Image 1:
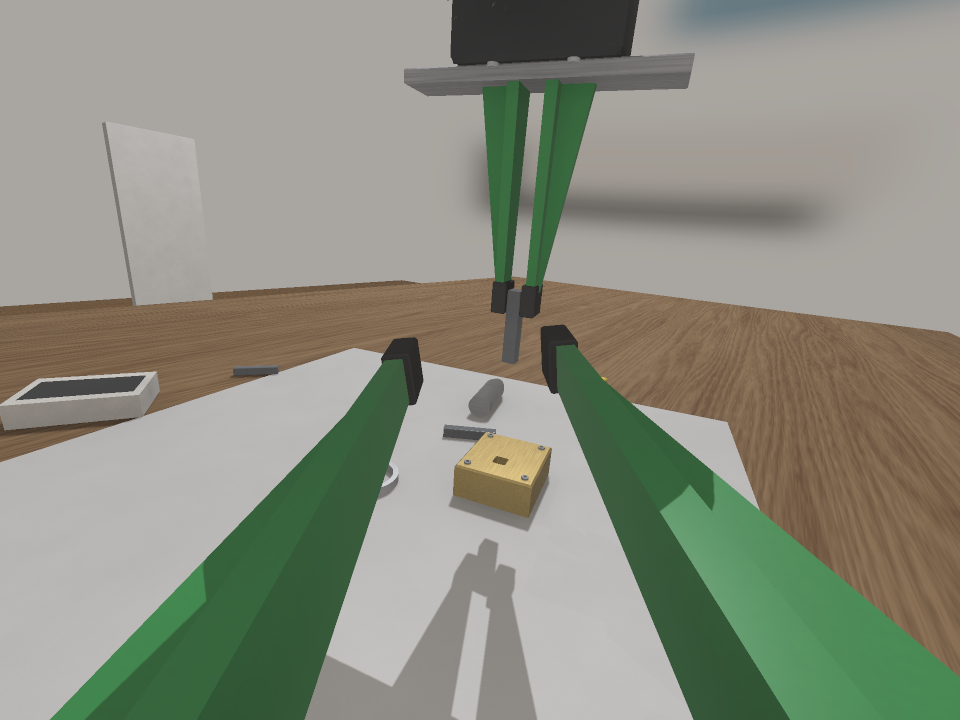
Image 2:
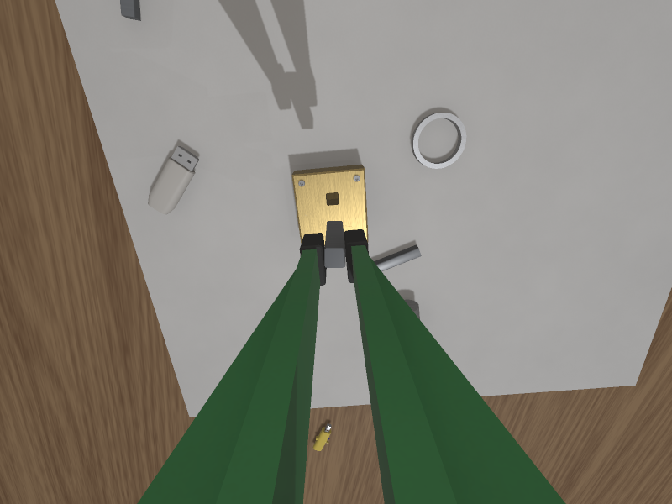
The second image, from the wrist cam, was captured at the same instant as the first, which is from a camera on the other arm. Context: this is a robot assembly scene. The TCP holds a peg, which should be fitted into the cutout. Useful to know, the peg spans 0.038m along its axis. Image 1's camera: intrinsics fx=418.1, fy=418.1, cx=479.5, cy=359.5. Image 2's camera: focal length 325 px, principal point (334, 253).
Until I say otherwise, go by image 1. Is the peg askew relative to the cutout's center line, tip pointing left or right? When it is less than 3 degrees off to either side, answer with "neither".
neither

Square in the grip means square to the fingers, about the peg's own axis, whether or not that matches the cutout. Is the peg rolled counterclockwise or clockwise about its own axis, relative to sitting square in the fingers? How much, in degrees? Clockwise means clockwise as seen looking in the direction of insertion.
5 degrees clockwise
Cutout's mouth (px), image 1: (500, 460)
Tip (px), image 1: (510, 361)
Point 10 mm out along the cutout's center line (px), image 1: (501, 444)
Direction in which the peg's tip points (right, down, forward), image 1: [-0.07, 0.94, 0.33]
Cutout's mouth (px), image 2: (332, 199)
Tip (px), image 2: (334, 228)
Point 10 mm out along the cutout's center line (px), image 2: (332, 202)
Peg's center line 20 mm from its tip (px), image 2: (334, 242)
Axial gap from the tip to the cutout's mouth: 59.9 mm
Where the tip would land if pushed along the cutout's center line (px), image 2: (332, 199)
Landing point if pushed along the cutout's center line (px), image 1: (500, 460)

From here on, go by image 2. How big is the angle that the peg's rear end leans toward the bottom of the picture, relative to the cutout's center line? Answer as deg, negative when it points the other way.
-3

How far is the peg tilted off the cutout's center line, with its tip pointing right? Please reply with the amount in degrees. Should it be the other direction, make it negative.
+1
